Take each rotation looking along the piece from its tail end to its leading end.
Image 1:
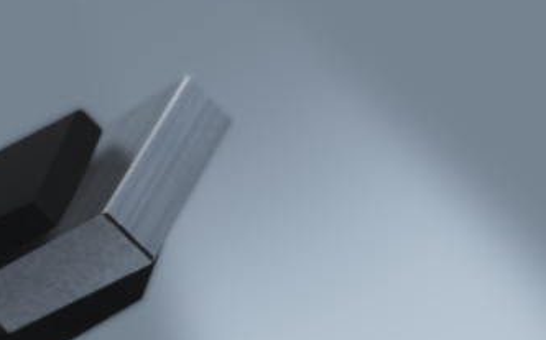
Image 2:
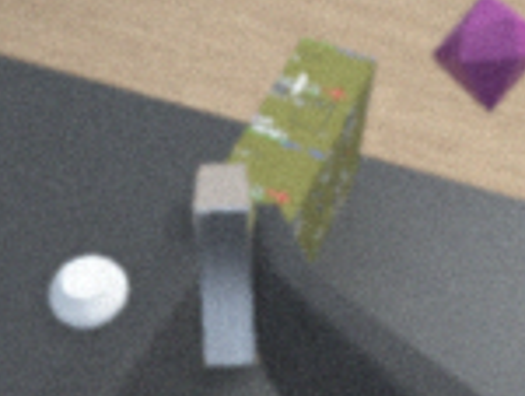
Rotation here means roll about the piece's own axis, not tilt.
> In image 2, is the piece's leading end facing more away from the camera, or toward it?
Away
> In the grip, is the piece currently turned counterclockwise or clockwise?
Counterclockwise
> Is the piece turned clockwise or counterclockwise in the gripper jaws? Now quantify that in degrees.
Counterclockwise, 4°
